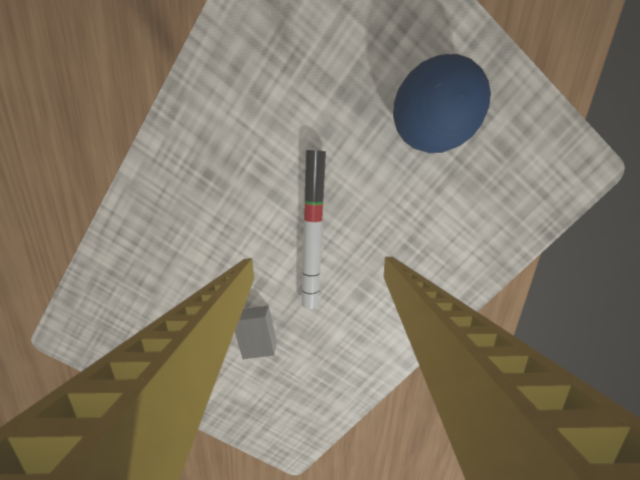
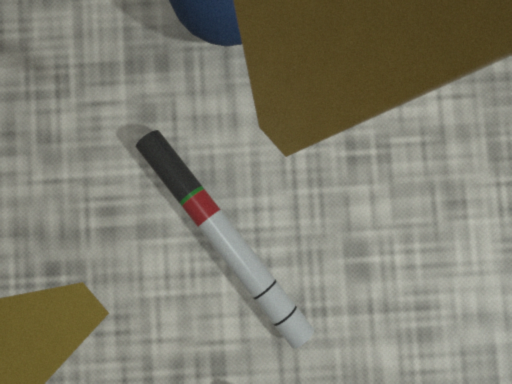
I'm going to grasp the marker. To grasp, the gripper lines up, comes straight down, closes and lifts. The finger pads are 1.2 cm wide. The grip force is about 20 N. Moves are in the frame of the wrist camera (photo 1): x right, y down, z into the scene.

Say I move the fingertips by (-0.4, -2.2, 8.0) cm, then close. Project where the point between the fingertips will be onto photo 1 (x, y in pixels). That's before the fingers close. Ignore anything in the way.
(314, 231)

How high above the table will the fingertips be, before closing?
2.0 cm

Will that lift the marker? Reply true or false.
false

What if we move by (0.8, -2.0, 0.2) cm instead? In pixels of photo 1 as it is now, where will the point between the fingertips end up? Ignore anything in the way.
(333, 231)

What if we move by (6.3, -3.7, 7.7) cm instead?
(396, 212)

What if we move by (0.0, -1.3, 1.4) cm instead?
(318, 243)

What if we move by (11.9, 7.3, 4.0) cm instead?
(493, 369)
